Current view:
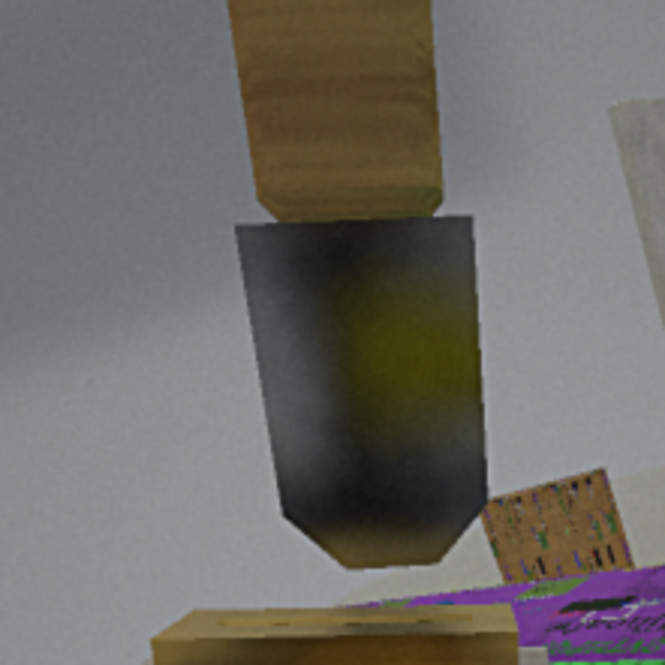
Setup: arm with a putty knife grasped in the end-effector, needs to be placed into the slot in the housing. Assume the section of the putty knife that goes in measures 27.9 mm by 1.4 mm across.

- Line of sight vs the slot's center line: 76 degrees
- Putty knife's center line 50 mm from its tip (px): [345, 129]
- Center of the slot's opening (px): [345, 620]

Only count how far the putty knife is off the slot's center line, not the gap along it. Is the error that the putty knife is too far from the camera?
Yes
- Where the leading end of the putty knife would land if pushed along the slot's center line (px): [394, 589]

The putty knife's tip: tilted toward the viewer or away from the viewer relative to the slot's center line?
Away
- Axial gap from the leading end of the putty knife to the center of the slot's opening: 3 mm
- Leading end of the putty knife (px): [393, 566]

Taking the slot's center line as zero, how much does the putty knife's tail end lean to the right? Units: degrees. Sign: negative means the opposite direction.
-3

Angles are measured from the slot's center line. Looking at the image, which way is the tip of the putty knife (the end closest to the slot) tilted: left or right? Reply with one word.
right
